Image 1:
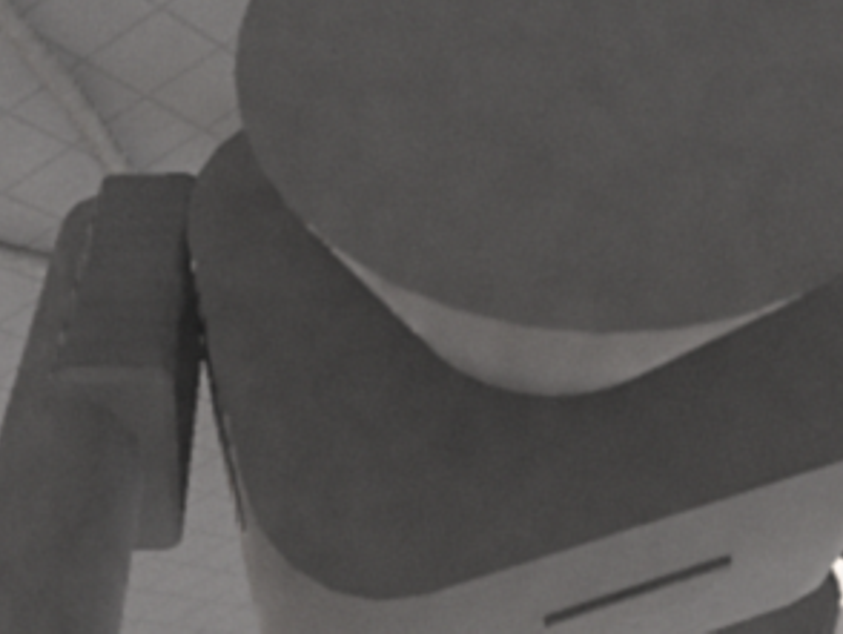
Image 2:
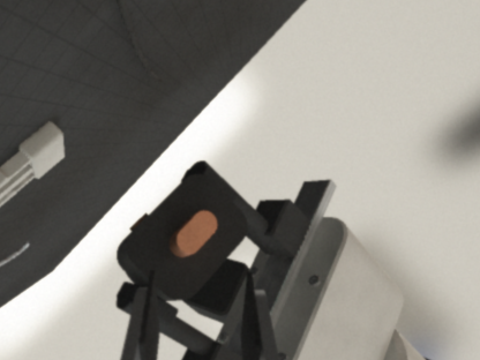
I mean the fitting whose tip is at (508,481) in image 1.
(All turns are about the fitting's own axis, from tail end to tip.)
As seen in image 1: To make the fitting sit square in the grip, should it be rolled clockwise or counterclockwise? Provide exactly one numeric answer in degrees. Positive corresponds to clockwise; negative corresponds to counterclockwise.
15.0
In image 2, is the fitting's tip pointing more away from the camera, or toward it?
toward
